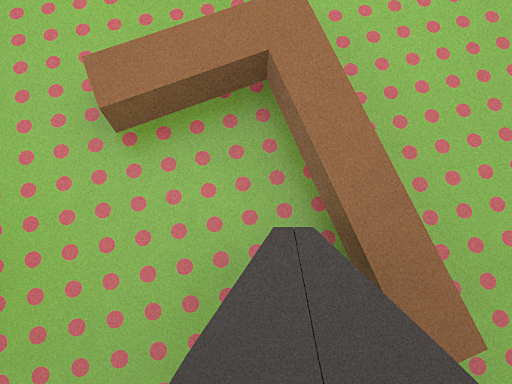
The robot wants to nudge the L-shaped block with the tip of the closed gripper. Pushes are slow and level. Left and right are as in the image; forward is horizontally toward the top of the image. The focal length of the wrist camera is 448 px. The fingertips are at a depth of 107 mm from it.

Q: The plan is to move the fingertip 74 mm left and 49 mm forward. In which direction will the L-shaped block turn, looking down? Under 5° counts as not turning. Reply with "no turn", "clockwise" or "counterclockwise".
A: no turn

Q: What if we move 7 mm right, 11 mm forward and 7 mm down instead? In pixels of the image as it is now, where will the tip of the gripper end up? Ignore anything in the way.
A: [316, 216]

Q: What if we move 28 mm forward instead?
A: [289, 142]
